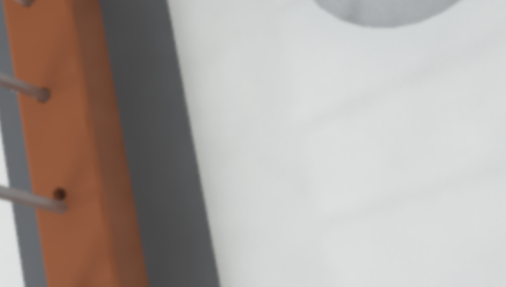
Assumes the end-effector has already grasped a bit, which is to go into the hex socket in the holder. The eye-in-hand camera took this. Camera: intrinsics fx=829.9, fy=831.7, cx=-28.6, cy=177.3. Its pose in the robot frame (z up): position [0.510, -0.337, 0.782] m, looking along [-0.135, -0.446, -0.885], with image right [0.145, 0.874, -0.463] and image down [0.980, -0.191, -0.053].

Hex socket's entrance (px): (59, 194)
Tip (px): (62, 208)
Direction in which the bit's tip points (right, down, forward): [0.48, 0.13, 0.87]
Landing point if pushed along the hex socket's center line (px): (62, 208)
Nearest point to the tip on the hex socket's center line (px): (59, 194)
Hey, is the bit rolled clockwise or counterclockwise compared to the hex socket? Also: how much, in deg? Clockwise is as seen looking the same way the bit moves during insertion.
Hard to tell from this view: somewhere between 11° clockwise and 22° counterclockwise. I'd look again from closer, or from another side.
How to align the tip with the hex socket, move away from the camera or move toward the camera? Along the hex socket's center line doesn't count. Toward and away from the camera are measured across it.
Away
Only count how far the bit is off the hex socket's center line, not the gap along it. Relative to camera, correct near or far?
Far
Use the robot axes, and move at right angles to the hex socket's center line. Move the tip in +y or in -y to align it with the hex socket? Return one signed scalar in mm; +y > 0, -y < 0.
-0.3
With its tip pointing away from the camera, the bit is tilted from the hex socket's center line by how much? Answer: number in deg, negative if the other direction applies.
-1
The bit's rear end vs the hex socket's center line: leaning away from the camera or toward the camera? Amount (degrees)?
Away, 1°
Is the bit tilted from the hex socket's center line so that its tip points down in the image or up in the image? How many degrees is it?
Down, 4°
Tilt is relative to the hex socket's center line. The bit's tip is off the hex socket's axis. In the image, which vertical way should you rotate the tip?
Up
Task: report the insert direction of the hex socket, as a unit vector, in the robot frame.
[0.00, 0.00, -1.00]
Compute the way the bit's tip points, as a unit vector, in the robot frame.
[0.08, 0.00, -1.00]
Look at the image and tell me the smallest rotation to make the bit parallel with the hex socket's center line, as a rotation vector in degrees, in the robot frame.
[0, 5, 0]
